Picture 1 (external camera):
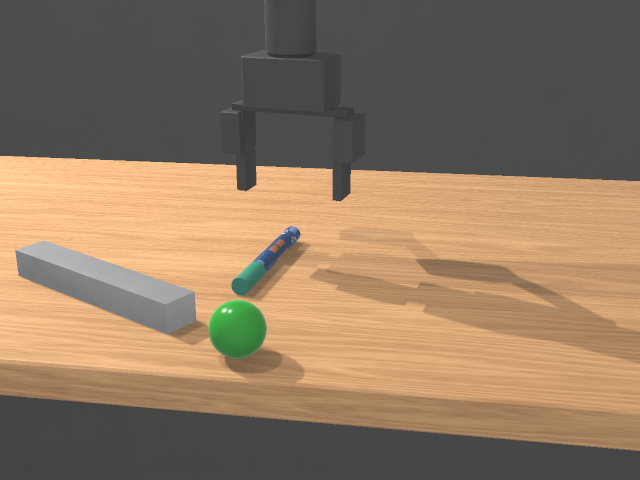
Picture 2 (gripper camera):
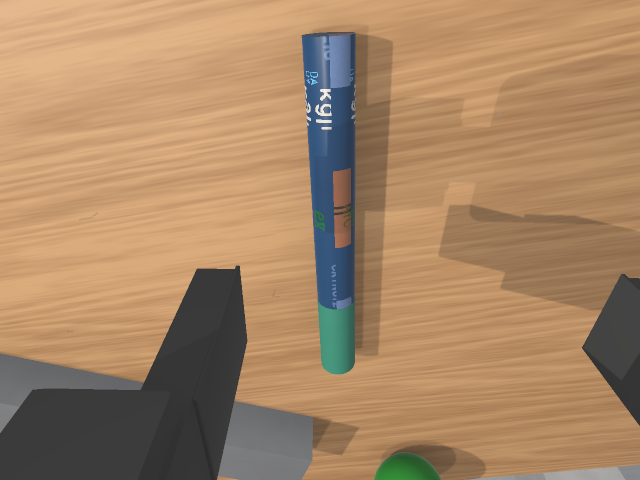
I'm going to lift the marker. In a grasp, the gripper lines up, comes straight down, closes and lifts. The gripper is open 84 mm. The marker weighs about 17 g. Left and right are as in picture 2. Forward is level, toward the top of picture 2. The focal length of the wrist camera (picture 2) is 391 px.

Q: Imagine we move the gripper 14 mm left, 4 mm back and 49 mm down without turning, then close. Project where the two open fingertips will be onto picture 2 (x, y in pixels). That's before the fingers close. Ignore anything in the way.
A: (229, 220) and (471, 226)

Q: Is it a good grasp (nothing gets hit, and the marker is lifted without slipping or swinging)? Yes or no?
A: No
